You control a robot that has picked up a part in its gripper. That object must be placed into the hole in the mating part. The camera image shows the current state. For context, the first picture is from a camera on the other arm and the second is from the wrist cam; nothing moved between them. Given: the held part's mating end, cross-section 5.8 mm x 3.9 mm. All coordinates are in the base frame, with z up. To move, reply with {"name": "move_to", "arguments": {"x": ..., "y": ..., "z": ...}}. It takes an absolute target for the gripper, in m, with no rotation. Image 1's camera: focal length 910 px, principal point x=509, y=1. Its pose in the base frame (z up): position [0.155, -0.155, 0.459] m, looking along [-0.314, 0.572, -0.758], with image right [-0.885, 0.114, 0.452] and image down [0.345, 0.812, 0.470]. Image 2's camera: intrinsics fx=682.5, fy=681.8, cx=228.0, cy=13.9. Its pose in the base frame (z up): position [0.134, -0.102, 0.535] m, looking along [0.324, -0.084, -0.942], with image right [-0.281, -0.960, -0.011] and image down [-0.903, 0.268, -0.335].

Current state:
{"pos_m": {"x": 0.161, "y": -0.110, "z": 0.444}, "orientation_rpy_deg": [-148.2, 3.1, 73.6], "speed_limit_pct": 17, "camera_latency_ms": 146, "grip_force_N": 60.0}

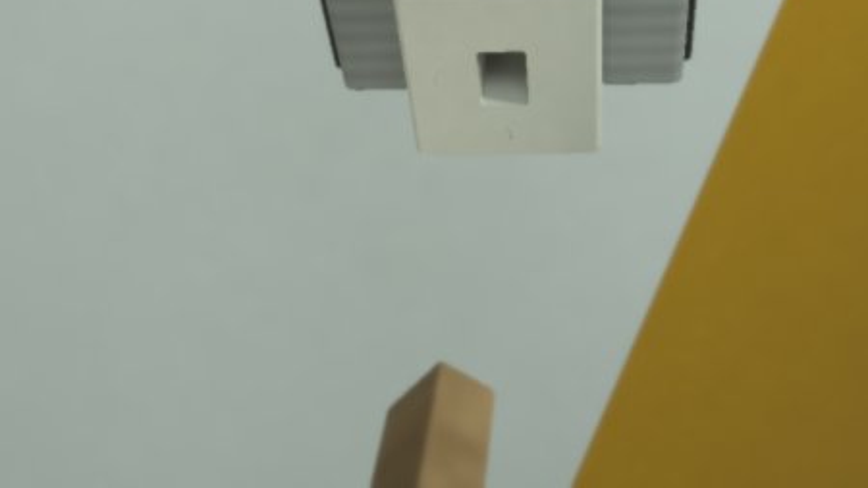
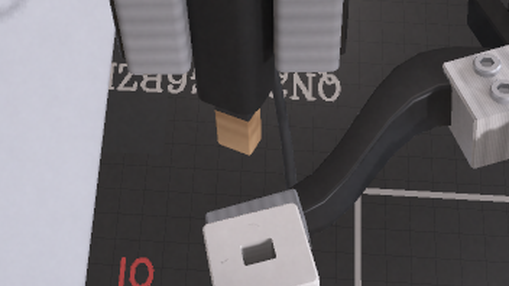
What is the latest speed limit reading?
17%
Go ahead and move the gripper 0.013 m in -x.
{"name": "move_to", "arguments": {"x": 0.148, "y": -0.110, "z": 0.444}}
